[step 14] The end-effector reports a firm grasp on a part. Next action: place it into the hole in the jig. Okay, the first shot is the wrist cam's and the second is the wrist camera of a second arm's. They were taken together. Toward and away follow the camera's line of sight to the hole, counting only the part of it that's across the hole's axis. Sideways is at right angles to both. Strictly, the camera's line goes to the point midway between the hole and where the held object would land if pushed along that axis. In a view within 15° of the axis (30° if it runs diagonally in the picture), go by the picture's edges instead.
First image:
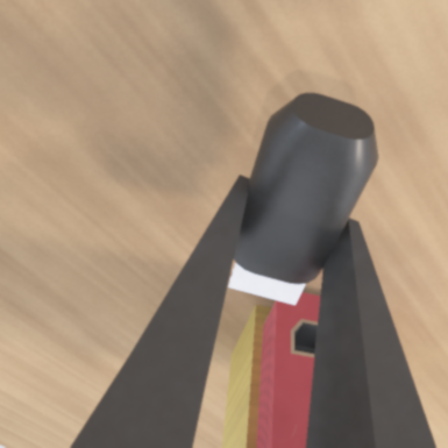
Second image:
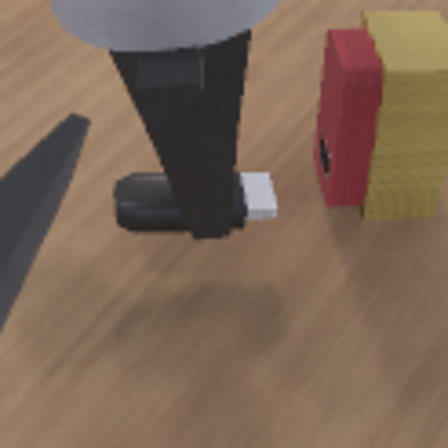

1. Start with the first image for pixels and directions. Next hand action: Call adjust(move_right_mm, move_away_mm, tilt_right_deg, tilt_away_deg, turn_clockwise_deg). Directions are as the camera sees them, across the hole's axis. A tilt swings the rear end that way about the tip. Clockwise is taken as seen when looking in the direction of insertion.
adjust(20.1, 13.0, 1, 7, -6)
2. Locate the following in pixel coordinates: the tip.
(265, 281)
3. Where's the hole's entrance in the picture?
(322, 340)
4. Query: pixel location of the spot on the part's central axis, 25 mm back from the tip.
(293, 214)
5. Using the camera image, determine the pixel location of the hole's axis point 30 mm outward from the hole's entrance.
(367, 271)
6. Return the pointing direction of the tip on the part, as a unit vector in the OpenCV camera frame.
[-0.31, 0.68, 0.66]
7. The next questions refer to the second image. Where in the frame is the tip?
(271, 198)
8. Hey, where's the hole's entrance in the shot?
(324, 157)
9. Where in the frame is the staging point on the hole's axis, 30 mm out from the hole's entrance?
(242, 161)
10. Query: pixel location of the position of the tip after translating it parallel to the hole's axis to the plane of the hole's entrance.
(338, 194)
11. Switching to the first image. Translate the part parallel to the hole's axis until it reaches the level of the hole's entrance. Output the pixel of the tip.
(238, 337)
